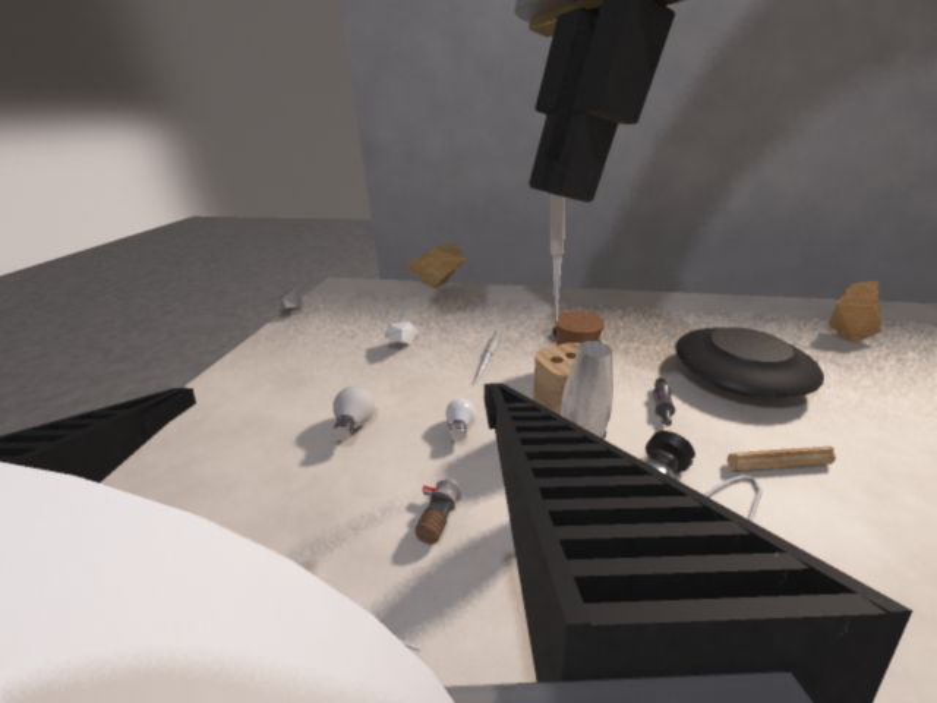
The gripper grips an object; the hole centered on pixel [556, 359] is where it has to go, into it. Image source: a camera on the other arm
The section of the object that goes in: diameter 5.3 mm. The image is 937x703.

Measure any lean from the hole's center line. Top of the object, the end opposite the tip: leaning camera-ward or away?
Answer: Camera-ward
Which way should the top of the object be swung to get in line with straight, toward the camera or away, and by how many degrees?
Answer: Away from the camera, 8°
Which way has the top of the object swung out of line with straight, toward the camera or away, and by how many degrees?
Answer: Toward the camera, 8°
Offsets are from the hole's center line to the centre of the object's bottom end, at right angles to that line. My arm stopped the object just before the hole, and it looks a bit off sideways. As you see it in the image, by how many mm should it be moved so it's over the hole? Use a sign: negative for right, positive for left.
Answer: -2.6 mm
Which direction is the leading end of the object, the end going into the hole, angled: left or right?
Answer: right
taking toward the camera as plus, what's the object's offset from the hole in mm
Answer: -4.0 mm
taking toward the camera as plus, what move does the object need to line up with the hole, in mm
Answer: +4.0 mm
